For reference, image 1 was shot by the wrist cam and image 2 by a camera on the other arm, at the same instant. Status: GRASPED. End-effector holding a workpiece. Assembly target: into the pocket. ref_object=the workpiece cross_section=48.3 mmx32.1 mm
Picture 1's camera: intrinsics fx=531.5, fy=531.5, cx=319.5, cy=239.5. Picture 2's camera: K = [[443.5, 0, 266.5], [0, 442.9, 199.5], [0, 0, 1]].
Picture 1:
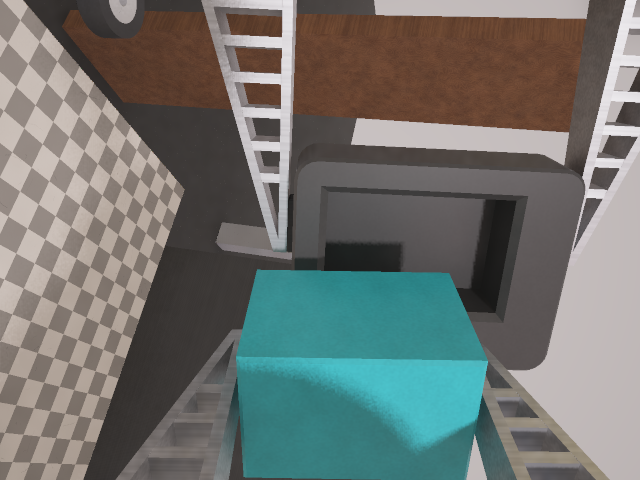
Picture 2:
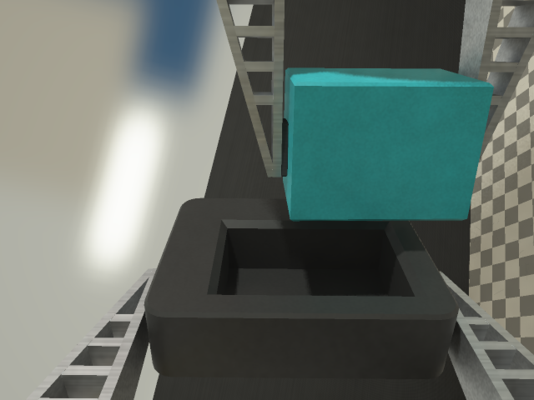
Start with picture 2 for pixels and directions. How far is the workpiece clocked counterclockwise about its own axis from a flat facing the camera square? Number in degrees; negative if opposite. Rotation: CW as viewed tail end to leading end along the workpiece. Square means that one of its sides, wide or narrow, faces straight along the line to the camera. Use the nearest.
15
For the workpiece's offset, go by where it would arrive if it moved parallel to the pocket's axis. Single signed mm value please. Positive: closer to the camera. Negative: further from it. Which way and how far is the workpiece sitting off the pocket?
-18.7
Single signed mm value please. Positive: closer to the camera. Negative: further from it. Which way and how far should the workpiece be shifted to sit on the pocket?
18.7
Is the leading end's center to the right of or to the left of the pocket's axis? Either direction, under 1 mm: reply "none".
right
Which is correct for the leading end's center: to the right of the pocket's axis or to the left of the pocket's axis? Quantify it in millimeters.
right, 14.2 mm
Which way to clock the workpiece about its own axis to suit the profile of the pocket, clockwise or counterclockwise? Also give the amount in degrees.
clockwise, 2°
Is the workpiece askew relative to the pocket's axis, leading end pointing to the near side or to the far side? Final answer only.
near side
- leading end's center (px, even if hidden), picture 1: x=350, y=323
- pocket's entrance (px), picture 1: x=416, y=257
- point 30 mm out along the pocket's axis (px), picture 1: x=439, y=311
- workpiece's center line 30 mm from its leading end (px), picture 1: x=356, y=401
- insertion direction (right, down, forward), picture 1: [0.00, -0.36, 0.93]
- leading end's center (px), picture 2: x=365, y=199
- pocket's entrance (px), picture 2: x=310, y=252
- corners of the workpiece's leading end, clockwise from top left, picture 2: x=285, y=181, x=423, y=181, x=462, y=220, x=292, y=221
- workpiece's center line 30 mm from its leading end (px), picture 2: x=375, y=99
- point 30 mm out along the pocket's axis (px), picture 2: x=317, y=152
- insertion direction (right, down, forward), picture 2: [-0.01, 0.89, 0.45]
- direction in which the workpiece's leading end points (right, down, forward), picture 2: [-0.01, 0.92, 0.39]
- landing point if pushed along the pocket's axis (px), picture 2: x=361, y=225
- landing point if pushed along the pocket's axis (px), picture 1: x=348, y=306
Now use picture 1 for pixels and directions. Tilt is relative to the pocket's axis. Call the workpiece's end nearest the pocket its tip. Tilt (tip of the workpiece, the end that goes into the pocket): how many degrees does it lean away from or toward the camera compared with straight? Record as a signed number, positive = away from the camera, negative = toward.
-4°
